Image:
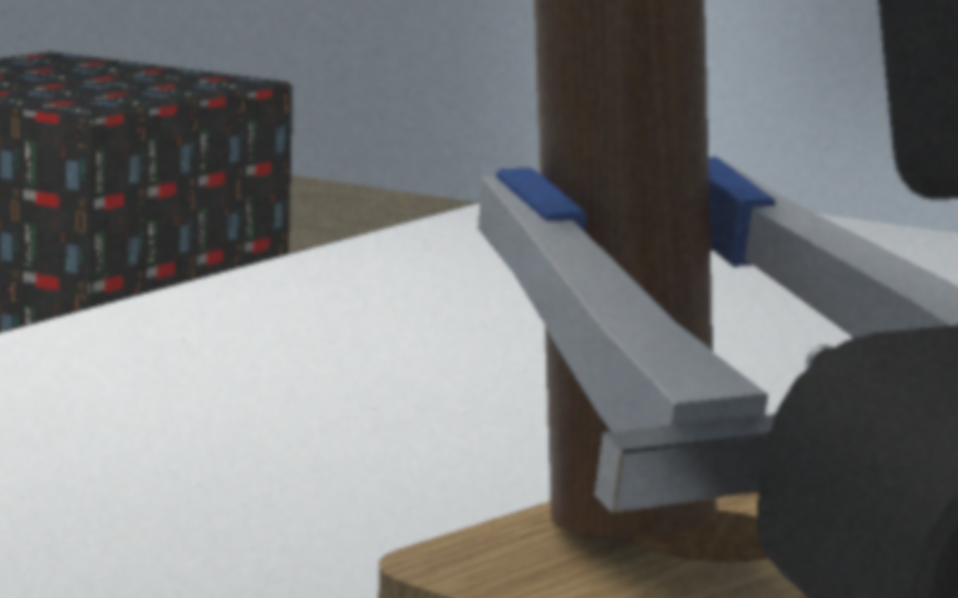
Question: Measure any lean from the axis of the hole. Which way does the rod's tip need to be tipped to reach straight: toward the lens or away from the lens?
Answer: Away from the lens, by 4°.
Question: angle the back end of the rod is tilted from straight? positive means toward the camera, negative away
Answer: -4°
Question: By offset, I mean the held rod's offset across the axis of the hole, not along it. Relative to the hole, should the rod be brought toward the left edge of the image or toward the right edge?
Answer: It should be brought toward the right edge.
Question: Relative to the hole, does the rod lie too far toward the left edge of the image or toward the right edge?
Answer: It lies too far toward the left edge.
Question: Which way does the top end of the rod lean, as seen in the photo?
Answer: Left
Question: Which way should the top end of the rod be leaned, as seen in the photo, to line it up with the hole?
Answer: Right
